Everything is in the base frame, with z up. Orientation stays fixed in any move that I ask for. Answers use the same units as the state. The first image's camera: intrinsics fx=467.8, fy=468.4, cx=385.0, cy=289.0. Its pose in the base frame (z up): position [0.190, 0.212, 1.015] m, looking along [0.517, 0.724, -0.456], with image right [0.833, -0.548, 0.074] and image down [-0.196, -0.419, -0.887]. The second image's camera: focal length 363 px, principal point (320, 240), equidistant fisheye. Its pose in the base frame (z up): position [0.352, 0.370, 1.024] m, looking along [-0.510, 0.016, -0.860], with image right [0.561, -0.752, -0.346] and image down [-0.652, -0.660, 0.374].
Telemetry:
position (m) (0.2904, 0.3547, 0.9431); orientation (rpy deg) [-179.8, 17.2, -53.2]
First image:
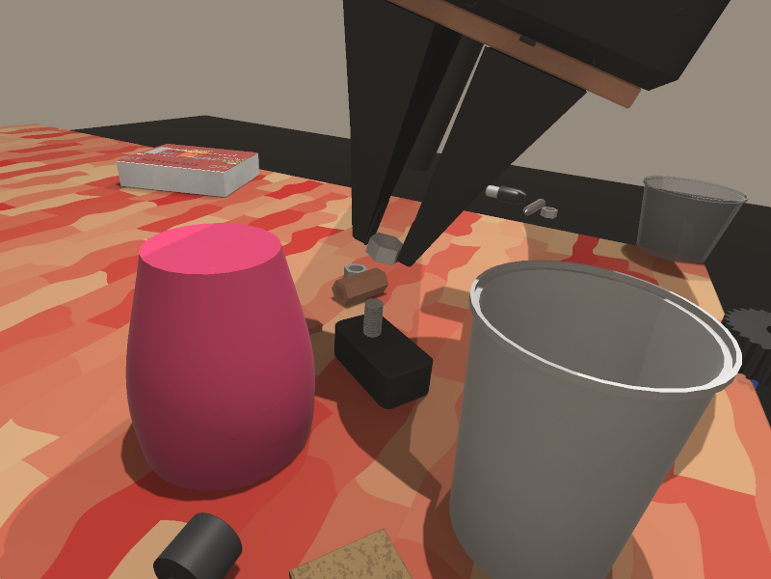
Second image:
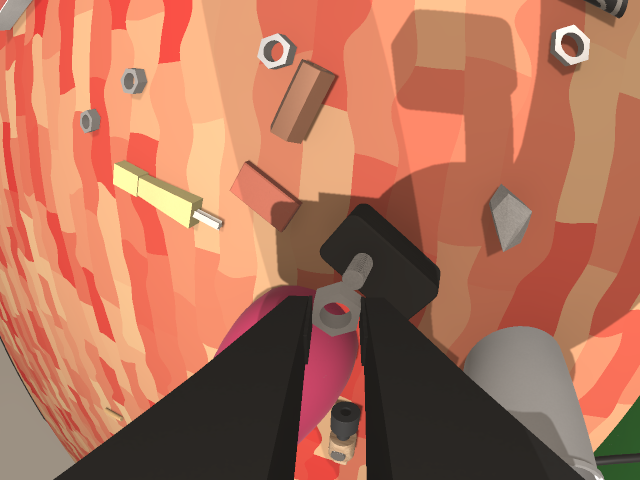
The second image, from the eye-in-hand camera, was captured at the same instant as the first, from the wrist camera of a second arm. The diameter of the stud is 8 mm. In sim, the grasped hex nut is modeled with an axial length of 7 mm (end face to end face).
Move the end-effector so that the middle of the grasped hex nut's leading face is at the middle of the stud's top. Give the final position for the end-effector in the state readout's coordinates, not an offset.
(0.2869, 0.3533, 0.9231)

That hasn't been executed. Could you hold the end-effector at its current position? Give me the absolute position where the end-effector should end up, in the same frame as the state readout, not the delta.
(0.2904, 0.3547, 0.9431)
